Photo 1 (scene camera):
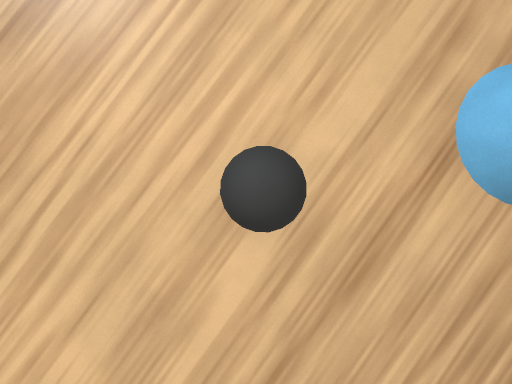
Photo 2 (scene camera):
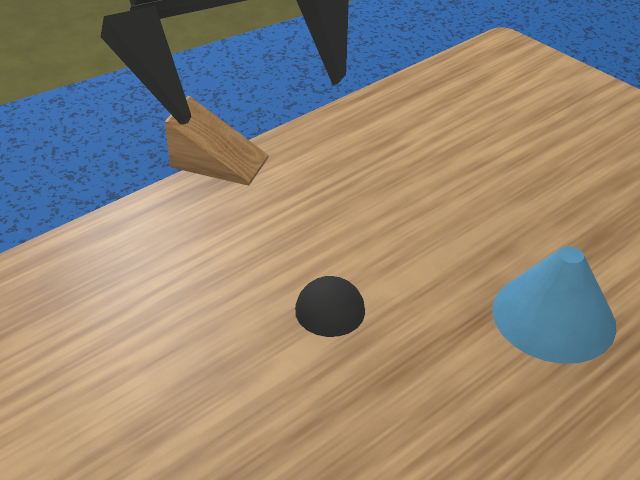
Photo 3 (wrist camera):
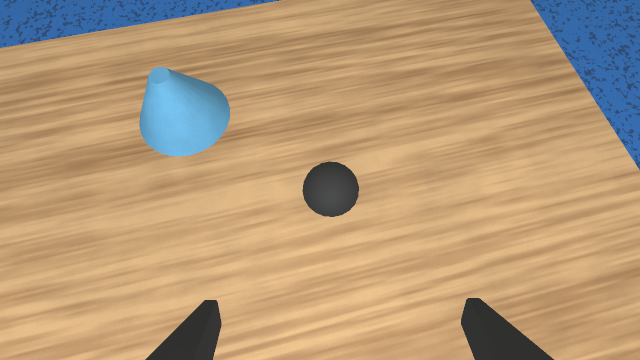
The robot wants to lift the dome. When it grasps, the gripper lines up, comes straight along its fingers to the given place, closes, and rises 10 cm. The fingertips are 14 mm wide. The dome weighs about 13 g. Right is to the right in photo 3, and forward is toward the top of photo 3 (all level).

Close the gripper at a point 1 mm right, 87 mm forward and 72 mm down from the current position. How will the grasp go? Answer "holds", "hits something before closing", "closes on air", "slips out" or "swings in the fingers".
closes on air
